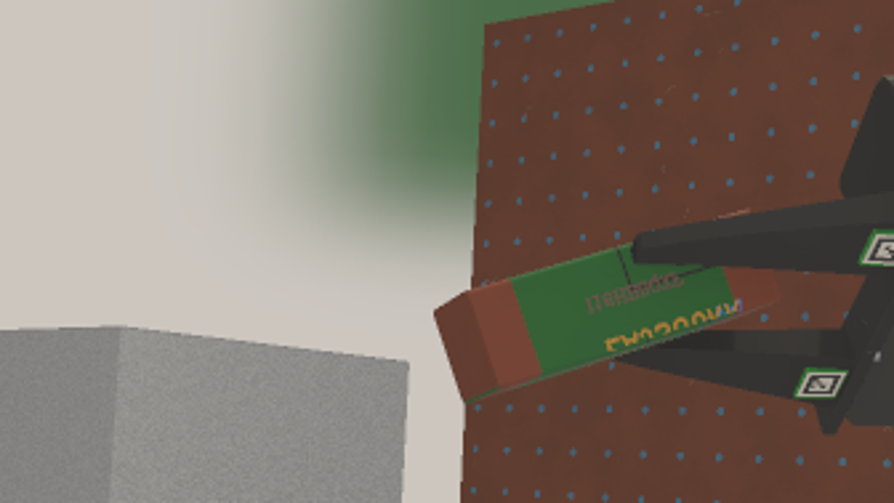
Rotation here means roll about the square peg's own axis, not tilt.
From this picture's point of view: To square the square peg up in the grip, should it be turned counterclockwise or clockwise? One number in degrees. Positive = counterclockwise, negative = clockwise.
29
